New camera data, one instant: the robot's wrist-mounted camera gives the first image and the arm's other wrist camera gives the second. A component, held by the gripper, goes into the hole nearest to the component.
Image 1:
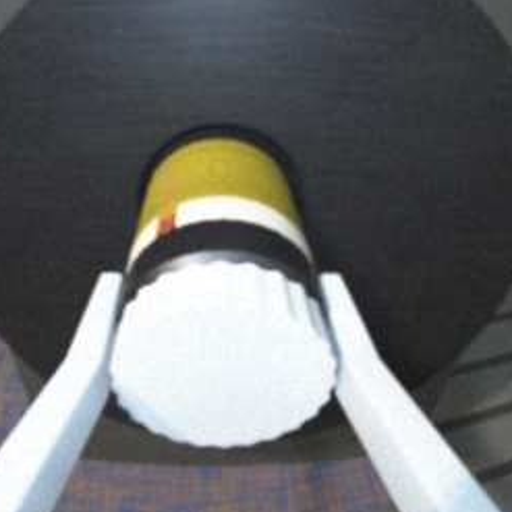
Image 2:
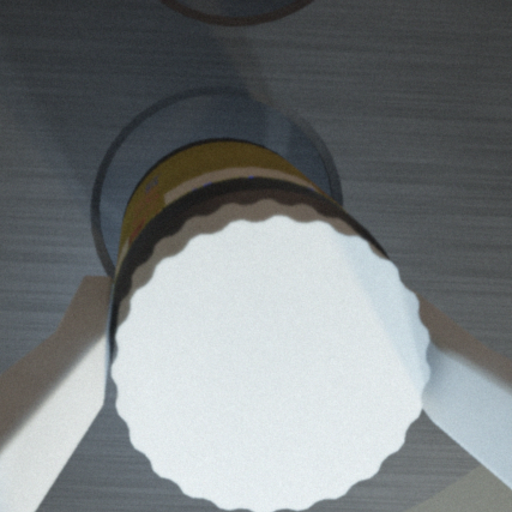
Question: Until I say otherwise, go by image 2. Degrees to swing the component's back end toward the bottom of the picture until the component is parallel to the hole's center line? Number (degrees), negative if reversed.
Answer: 0
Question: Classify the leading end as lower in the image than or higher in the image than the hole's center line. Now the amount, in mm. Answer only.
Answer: lower, 5 mm
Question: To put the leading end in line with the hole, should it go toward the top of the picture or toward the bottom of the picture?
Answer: up
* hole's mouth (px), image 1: [221, 204]
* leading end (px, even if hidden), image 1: [218, 191]
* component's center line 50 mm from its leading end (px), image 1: [220, 283]
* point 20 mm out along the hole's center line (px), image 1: [222, 235]
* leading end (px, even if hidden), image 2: [220, 236]
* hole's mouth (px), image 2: [216, 215]
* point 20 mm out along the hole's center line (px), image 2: [224, 235]
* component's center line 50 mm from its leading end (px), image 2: [244, 300]
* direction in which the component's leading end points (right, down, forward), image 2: [-0.01, -0.28, 0.96]
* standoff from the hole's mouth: 0 mm
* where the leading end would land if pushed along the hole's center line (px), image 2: [220, 236]
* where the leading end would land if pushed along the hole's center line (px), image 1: [218, 191]
